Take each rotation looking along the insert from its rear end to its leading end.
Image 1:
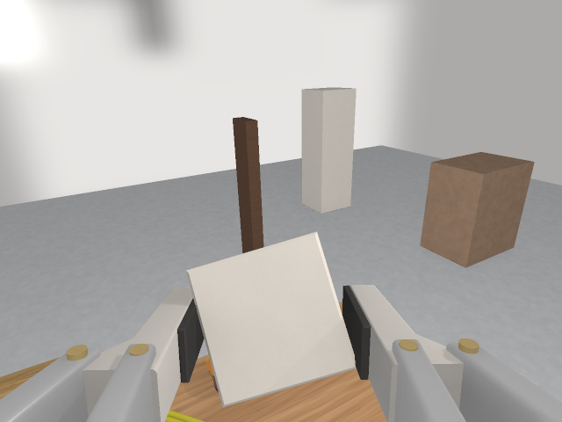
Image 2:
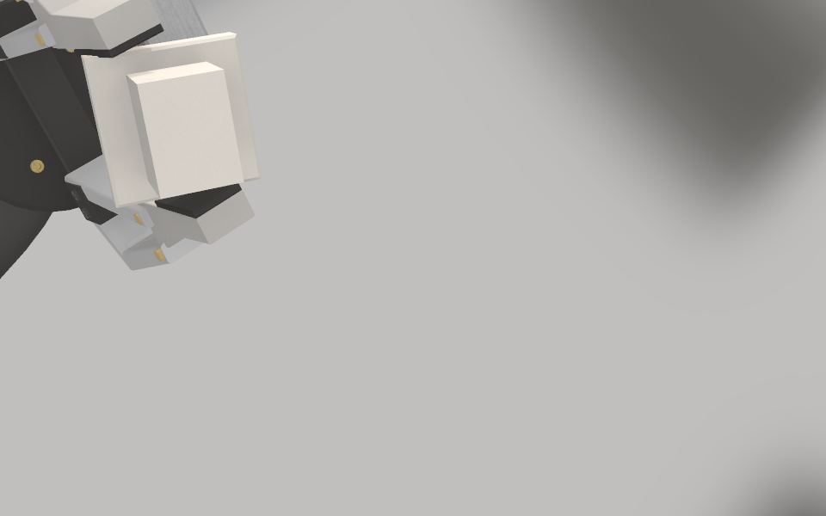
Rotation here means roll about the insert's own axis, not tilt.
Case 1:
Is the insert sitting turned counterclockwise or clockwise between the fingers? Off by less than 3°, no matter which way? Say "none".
Counterclockwise
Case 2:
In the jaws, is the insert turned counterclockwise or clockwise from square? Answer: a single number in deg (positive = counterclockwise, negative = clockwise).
16
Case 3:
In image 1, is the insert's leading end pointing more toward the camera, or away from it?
Away
